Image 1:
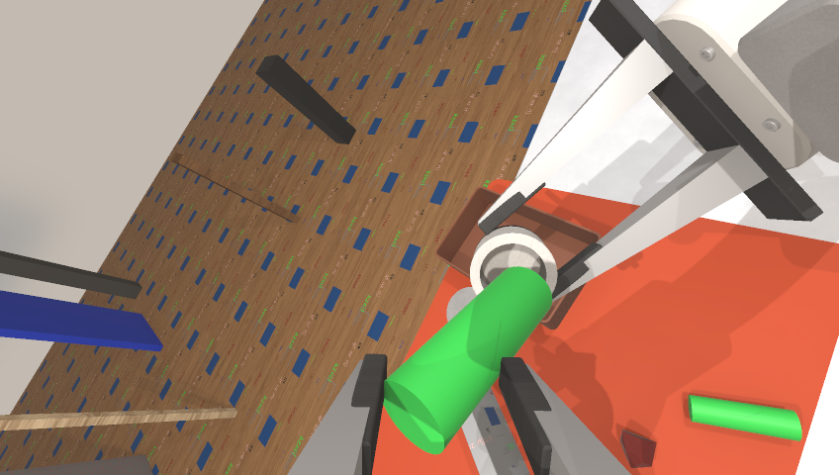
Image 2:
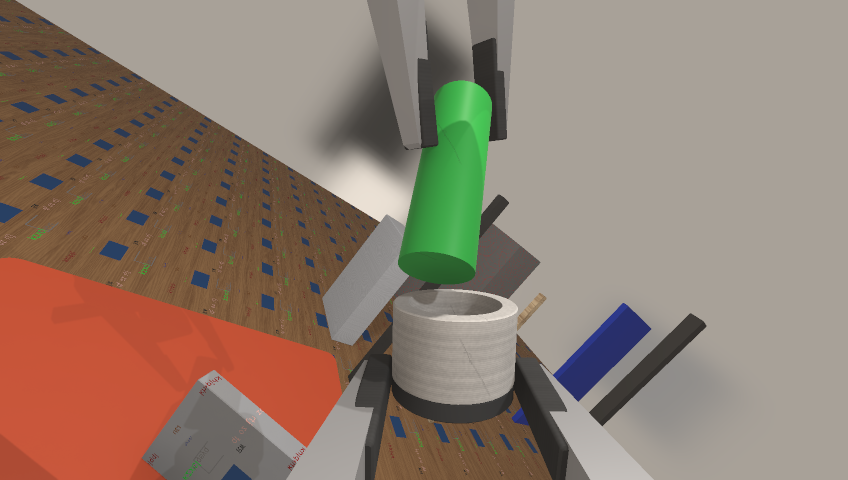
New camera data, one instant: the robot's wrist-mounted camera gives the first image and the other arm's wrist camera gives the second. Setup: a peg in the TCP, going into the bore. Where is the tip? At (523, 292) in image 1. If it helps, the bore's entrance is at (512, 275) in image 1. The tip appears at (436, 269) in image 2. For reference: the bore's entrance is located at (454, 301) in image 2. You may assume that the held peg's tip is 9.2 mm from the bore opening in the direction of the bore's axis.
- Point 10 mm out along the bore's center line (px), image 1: (513, 282)
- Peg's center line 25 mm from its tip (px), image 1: (490, 328)
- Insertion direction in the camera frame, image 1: [0.21, -0.19, 0.96]
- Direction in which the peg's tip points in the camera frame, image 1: [0.64, -0.39, 0.66]
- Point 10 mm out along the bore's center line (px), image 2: (455, 267)
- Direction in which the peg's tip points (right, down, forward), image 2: [-0.16, 0.88, -0.45]
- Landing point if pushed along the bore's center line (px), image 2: (435, 301)
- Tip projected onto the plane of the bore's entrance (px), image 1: (522, 284)
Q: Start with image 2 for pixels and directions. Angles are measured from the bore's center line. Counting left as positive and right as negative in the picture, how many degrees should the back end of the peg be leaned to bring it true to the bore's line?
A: 6°
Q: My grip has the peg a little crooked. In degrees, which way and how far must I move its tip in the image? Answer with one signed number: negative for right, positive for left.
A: -6°
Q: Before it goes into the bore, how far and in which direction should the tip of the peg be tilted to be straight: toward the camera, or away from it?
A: 32° away from the camera
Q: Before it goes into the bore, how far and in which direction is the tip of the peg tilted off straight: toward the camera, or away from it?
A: 32° toward the camera
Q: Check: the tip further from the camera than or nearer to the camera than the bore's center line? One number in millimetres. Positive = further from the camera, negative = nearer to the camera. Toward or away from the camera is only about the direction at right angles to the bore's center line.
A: -1
